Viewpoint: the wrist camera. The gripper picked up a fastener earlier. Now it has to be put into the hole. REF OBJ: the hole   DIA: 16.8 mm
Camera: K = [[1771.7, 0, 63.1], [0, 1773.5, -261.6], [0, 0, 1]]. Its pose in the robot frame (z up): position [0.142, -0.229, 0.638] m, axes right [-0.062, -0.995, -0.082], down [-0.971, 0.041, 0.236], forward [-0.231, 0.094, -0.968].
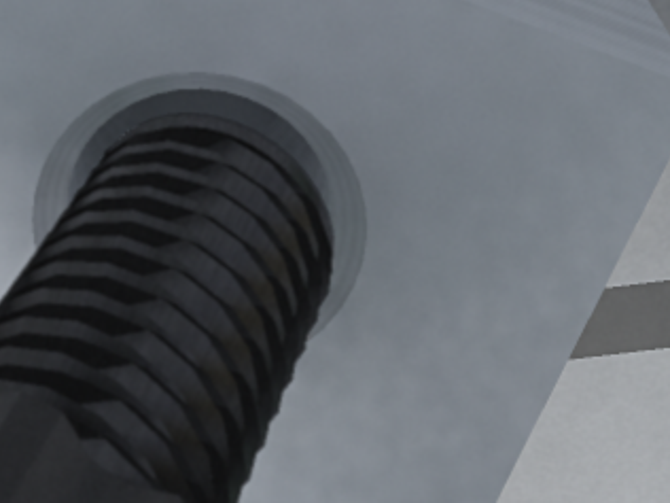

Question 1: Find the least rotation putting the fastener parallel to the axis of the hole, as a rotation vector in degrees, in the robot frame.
[18, 3, 0]
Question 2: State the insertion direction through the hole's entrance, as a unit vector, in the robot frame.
[0.00, 0.00, -1.00]
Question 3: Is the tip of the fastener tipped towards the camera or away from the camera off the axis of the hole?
Towards
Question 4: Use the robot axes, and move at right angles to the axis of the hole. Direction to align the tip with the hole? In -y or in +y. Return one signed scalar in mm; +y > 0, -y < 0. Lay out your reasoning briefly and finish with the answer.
Move right ≈ -0.9 mm, along [-0.05, -1.00, 0.00]
Move away from the camera ≈ 1.6 mm, along [-1.00, 0.05, 0.00]
y: -0.9 × -1.0 + 1.6 × 0.05 = 1.0 mm
Final answer: 1.0
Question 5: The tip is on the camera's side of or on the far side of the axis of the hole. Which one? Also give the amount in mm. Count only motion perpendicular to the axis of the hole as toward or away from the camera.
Camera's side, 1.6 mm
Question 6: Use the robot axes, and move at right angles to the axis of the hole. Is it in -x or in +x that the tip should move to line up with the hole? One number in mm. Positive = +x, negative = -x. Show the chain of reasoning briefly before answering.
Move right ≈ -0.9 mm, along [-0.05, -1.00, 0.00]
Move away from the camera ≈ 1.6 mm, along [-1.00, 0.05, 0.00]
x: -0.9 × -0.05 + 1.6 × -1.0 = -1.6 mm
Final answer: -1.6
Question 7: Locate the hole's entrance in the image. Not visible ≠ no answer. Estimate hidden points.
[198, 227]
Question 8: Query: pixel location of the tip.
[213, 222]
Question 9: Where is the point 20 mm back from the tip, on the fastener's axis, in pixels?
[95, 432]
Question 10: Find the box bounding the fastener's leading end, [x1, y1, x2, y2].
[102, 116, 329, 327]
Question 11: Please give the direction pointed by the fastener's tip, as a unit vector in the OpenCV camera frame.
[0.37, -0.29, 0.88]
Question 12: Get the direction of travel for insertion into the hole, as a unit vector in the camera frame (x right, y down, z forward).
[0.08, -0.24, 0.97]
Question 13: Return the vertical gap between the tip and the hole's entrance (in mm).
2.4 mm
